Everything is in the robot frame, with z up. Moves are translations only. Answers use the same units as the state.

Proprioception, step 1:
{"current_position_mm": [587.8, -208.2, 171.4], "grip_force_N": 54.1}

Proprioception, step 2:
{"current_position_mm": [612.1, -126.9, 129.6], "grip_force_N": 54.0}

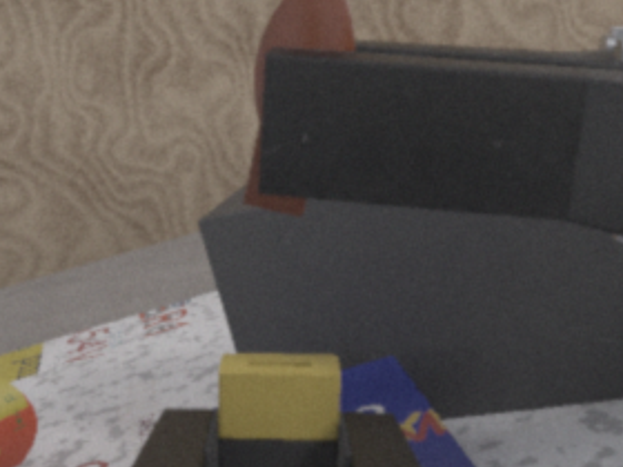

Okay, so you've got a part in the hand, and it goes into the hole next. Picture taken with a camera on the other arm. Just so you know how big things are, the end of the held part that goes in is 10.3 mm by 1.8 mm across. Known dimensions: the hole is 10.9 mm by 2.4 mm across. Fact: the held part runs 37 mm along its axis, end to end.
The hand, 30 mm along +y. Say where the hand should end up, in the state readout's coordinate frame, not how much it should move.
[612.1, -96.9, 129.6]
